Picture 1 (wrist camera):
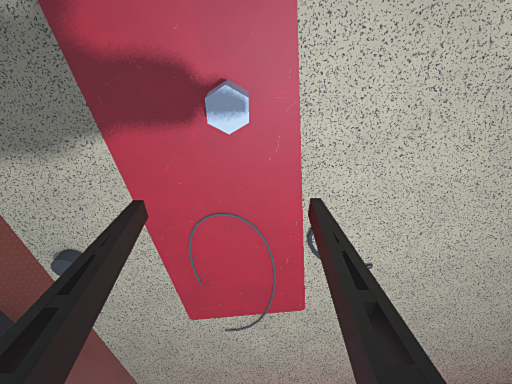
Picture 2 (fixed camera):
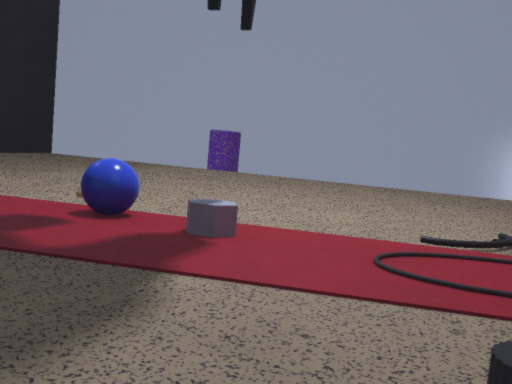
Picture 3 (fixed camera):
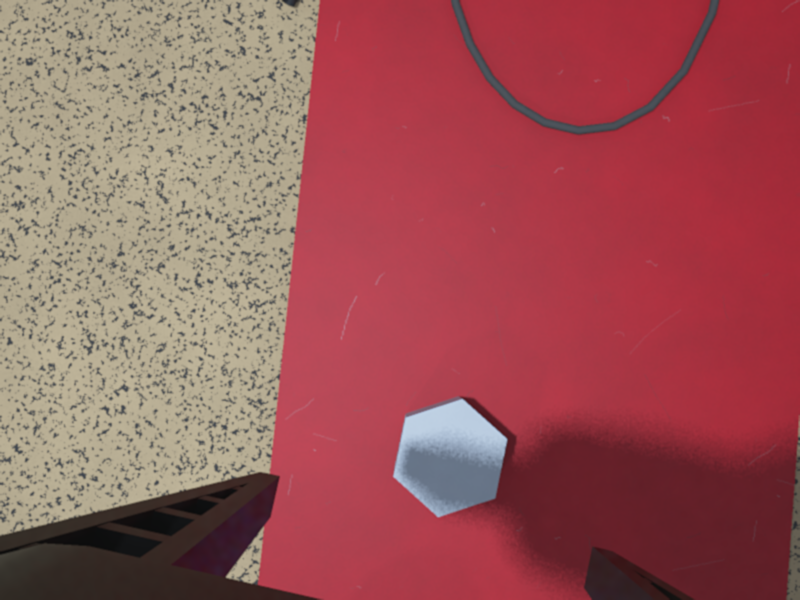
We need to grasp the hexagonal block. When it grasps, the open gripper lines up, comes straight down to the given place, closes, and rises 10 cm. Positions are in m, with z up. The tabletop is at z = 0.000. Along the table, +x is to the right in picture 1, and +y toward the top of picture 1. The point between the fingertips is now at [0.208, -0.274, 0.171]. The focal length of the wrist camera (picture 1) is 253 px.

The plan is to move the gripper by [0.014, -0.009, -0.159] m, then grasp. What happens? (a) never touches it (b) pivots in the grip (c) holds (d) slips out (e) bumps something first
e

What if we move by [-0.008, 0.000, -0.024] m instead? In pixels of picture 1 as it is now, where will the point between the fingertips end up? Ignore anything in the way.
[215, 178]

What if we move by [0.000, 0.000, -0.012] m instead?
[229, 191]
